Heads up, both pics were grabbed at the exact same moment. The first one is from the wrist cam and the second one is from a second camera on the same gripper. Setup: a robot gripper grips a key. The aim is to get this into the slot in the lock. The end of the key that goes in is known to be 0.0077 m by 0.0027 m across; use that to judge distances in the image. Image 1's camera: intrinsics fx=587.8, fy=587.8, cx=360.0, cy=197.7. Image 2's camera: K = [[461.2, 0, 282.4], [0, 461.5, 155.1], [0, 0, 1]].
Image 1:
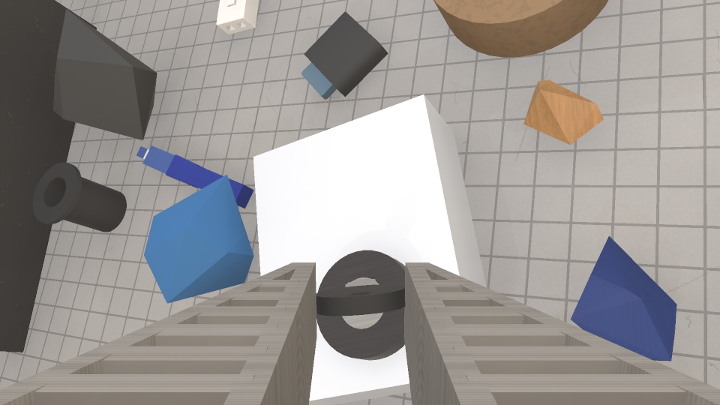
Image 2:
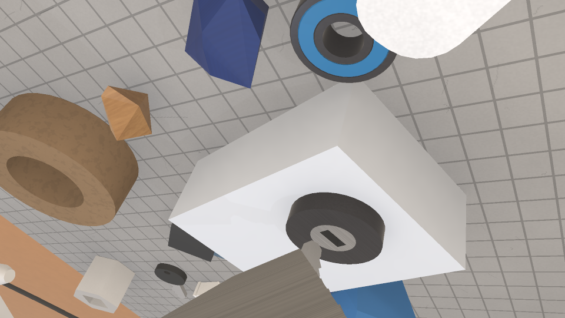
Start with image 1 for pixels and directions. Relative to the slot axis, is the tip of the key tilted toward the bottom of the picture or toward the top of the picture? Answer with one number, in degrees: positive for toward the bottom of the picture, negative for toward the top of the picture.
-6
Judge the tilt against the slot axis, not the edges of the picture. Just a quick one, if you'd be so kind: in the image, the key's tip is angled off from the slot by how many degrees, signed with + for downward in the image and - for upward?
-6°
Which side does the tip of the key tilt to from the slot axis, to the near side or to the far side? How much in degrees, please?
30 deg to the far side
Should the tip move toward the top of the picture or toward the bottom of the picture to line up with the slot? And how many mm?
4.6 mm down
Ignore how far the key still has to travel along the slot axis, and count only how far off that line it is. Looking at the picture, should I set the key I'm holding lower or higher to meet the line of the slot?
lower
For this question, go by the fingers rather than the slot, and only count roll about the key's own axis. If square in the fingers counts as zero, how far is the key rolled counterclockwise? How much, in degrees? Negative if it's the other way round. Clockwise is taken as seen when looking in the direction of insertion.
+5
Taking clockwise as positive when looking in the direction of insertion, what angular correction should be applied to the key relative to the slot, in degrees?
-7°
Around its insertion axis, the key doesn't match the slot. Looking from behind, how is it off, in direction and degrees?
Clockwise by 7°
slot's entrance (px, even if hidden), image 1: (362, 302)
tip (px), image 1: (360, 284)
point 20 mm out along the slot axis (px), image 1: (325, 290)
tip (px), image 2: (315, 248)
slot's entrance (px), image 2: (332, 238)
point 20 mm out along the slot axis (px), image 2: (318, 301)
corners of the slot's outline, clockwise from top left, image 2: (319, 232), (328, 229), (346, 244), (337, 246)
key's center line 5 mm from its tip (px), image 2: (312, 256)
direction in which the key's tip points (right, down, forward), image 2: [0.24, -0.29, 0.93]
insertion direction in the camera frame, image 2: [0.26, -0.73, 0.63]
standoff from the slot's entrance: 3.6 mm
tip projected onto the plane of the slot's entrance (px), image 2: (318, 237)
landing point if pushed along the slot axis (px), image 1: (366, 286)
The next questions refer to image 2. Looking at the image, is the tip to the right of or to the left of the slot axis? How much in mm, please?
4.2 mm left
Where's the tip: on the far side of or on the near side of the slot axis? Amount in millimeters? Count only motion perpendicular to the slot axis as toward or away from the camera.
1.8 mm to the far side
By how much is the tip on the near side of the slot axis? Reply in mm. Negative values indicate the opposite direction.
-1.8
